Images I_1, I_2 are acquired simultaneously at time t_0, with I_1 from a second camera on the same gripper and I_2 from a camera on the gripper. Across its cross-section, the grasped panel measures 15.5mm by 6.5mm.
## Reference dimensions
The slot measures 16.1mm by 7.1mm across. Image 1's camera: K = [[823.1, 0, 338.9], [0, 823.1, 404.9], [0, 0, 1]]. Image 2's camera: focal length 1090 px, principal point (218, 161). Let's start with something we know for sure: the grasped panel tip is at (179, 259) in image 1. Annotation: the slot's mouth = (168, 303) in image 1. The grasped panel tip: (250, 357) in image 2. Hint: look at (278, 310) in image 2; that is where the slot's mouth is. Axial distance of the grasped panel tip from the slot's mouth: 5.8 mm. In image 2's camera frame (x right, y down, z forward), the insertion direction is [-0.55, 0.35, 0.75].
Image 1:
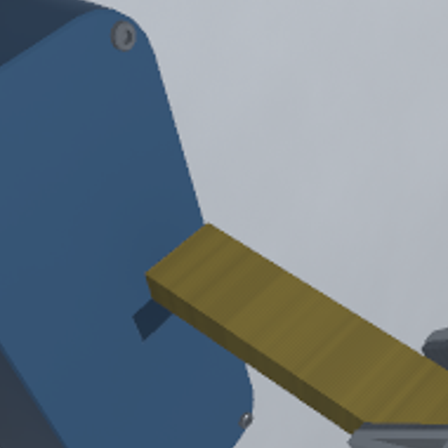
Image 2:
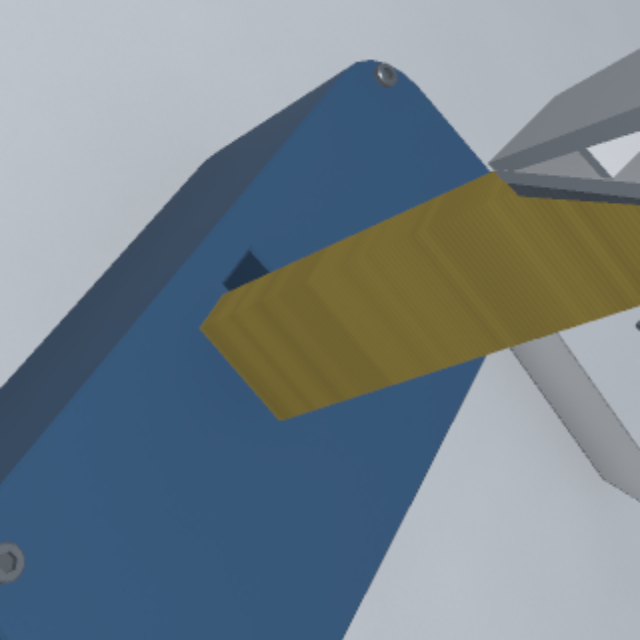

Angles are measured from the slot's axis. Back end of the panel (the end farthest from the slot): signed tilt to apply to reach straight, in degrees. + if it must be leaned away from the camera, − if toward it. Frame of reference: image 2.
-8°
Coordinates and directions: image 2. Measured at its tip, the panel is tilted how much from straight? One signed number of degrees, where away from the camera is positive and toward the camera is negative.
-8°
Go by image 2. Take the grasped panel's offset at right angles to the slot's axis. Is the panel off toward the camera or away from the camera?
toward the camera
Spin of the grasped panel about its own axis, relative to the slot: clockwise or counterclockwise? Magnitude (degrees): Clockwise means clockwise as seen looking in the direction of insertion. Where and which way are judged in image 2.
0°
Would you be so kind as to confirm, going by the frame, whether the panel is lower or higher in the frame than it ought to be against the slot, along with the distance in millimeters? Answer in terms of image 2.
Lower, 4.3 mm
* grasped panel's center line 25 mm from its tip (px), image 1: (286, 329)
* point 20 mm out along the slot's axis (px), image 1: (248, 343)
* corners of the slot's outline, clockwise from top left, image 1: (133, 316), (192, 263), (200, 290), (145, 342)
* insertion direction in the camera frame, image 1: [-0.81, -0.42, 0.42]
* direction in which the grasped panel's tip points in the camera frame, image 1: [-0.78, -0.53, 0.34]
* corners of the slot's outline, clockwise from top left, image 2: (251, 250), (328, 335), (305, 371), (225, 284)
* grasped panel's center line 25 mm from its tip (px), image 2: (405, 297)
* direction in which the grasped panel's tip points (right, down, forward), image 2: [-0.65, 0.38, 0.66]
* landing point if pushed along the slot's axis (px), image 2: (223, 367)
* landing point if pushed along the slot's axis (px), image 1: (155, 248)
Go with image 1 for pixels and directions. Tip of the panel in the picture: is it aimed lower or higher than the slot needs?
higher
